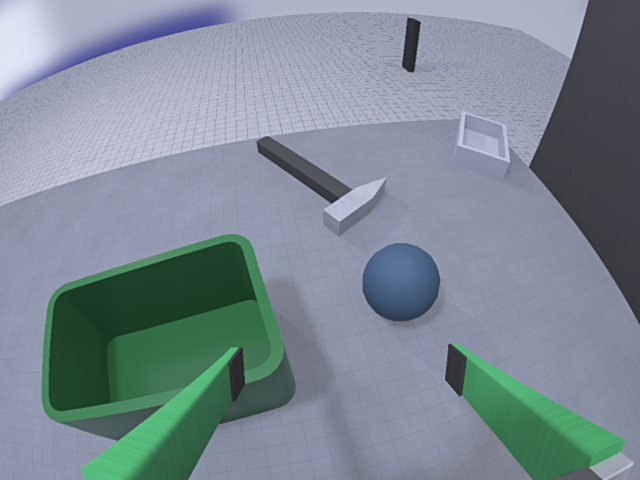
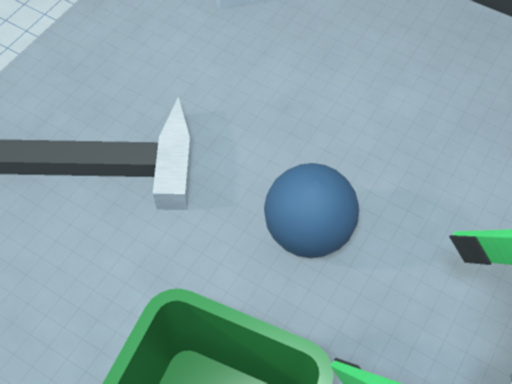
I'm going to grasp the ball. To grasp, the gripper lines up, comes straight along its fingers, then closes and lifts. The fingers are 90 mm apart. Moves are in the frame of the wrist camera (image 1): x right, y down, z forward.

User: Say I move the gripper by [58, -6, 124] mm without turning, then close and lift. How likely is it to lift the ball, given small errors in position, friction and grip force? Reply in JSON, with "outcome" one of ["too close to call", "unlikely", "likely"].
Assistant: {"outcome": "likely"}

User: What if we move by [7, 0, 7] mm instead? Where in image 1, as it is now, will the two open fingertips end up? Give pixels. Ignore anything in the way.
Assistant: [262, 360] and [454, 355]

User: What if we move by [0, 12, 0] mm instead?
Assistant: [245, 388] and [443, 384]

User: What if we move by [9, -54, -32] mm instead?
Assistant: [244, 242] and [509, 241]
